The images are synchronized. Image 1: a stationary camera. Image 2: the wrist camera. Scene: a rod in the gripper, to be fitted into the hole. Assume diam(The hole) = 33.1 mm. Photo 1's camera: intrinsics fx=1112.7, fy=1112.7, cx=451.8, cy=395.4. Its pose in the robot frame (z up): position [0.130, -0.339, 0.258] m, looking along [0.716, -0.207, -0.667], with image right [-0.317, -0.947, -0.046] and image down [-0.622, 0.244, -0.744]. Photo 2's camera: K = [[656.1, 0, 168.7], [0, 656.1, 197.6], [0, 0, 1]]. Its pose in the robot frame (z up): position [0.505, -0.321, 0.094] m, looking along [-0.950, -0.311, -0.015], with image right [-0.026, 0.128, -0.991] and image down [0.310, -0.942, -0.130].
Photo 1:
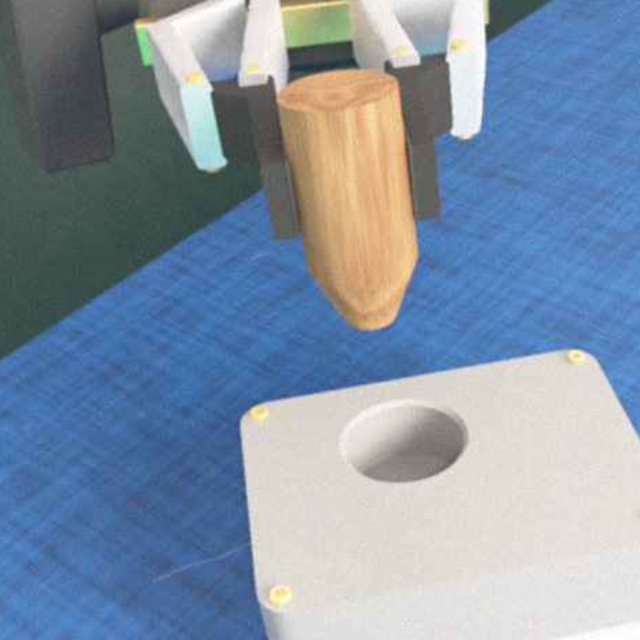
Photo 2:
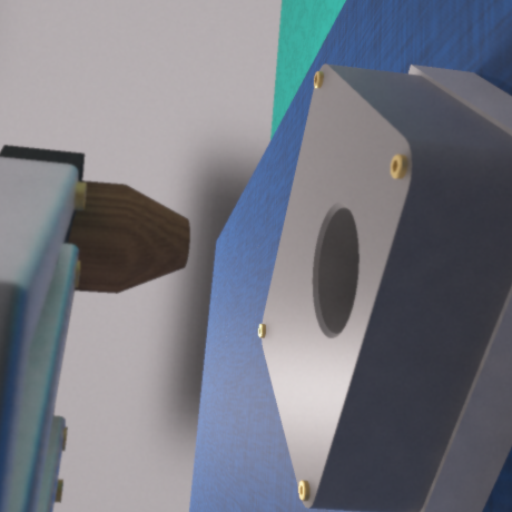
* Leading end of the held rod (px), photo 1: [370, 317]
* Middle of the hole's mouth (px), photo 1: [404, 439]
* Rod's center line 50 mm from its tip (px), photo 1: [342, 128]
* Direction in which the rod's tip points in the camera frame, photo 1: [0.09, 0.82, 0.56]
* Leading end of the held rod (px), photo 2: [185, 243]
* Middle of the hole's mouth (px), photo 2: [333, 269]
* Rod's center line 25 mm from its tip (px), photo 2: [86, 235]
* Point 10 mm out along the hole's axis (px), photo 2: [296, 266]
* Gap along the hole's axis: 40 mm
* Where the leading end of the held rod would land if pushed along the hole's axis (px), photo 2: [339, 258]
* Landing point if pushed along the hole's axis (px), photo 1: [386, 437]

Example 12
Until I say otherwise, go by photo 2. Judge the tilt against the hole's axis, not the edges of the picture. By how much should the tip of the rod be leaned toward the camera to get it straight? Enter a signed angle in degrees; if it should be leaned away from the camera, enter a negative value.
4°

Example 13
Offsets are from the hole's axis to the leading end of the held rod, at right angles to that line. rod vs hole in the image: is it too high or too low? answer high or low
high

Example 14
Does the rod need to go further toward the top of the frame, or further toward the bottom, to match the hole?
Further toward the bottom

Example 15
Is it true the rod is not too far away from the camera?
Yes

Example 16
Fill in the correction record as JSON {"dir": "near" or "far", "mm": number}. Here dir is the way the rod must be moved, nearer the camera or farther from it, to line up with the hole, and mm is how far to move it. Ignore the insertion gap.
{"dir": "far", "mm": 4}

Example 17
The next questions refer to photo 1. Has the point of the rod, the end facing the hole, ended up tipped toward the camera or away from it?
Toward the camera

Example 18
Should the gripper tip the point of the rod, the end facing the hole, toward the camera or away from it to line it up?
Away from it

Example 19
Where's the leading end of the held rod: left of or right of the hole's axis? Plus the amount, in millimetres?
Left, 5 mm

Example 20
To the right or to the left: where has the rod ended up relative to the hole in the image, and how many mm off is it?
To the left, 5 mm
